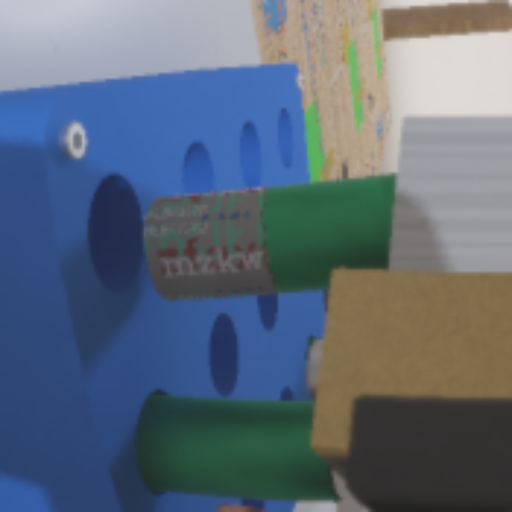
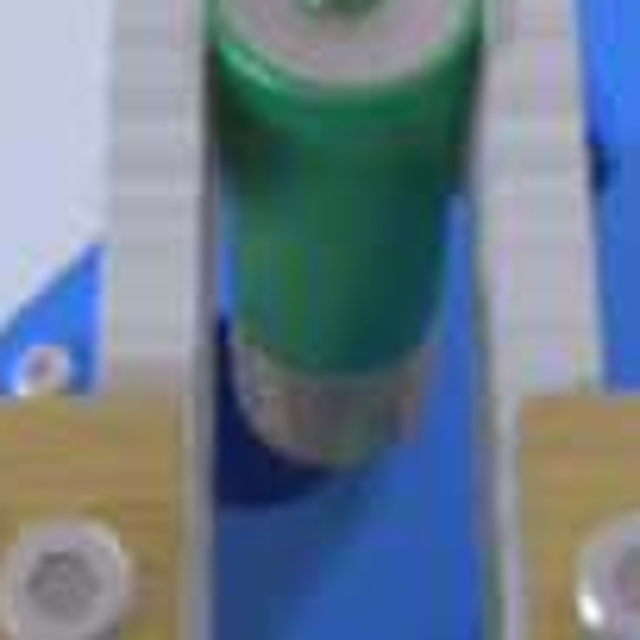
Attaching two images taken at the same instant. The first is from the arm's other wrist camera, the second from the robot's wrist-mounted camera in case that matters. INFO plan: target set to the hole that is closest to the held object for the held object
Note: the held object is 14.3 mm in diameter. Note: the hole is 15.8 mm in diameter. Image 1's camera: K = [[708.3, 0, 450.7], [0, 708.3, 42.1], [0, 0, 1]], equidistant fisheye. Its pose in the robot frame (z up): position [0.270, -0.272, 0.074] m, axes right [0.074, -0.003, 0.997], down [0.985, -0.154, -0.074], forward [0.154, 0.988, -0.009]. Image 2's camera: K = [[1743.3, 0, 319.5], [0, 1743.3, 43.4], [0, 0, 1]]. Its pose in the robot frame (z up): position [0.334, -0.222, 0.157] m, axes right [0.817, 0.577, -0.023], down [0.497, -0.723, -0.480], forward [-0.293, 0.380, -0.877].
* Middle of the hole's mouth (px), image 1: (117, 233)
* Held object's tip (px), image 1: (161, 249)
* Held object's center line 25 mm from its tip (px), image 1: (341, 233)
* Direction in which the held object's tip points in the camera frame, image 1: [-0.99, 0.12, -0.08]
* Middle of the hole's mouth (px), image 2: (254, 407)
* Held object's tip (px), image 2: (332, 375)
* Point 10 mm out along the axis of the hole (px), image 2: (246, 365)
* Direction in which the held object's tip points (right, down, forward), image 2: [0.00, 0.56, 0.83]
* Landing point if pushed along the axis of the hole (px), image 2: (333, 390)
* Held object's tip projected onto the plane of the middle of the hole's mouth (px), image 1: (137, 248)
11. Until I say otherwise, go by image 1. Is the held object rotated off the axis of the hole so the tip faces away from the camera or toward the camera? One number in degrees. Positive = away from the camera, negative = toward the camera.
-4
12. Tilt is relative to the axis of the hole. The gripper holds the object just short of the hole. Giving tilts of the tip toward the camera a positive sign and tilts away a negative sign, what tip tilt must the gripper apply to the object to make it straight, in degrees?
-4°
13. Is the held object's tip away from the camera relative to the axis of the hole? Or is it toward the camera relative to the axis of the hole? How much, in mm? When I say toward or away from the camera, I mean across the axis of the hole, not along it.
Away, 6 mm
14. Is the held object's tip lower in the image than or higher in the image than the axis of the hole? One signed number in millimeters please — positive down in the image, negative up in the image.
2
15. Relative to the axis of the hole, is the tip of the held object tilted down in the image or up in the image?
Down
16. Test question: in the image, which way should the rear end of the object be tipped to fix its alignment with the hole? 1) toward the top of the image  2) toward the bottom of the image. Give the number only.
2
